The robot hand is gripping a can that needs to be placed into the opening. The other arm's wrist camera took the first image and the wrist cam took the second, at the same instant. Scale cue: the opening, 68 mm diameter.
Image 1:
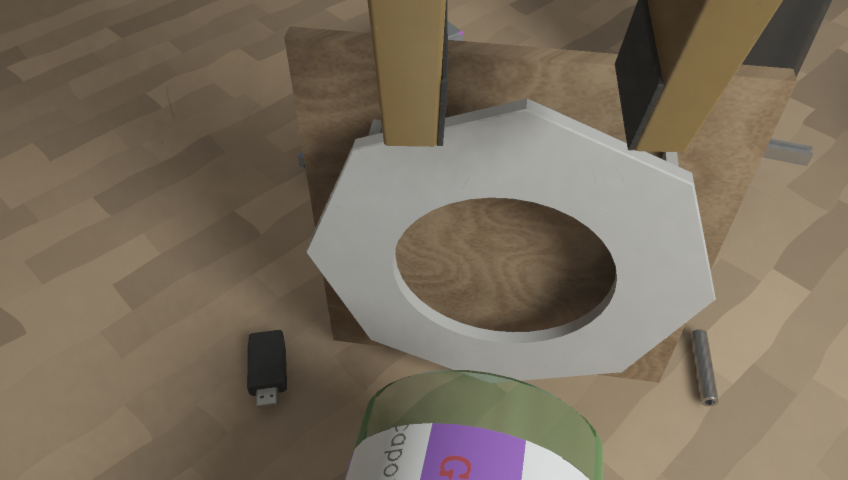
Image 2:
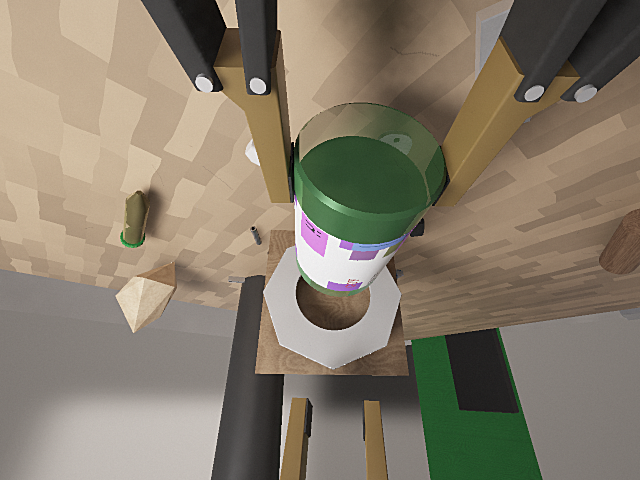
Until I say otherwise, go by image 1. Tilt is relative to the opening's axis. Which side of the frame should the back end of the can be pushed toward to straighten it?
Right

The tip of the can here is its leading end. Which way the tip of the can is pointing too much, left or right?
It points too much to the right.

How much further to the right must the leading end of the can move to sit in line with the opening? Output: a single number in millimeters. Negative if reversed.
+1.1

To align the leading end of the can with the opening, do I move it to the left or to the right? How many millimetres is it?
right, 1.1 mm

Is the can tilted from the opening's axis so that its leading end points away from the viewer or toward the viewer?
away

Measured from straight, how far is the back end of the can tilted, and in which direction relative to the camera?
2°, toward the camera

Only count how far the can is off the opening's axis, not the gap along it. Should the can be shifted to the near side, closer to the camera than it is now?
Yes

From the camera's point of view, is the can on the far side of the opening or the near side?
The far side
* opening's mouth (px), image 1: [502, 278]
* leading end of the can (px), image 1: [481, 435]
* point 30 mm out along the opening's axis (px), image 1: [493, 361]
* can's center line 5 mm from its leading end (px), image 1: [478, 452]
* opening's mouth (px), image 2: [333, 291]
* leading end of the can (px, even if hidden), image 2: [338, 255]
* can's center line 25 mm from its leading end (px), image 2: [342, 241]
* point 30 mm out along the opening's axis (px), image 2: [335, 279]
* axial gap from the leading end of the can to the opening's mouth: 45.9 mm
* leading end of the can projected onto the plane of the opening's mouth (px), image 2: [334, 277]
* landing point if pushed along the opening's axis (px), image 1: [495, 305]

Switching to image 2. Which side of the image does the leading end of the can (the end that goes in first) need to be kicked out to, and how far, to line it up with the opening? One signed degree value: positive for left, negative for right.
-3°

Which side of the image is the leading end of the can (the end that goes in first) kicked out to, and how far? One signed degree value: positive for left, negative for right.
3°
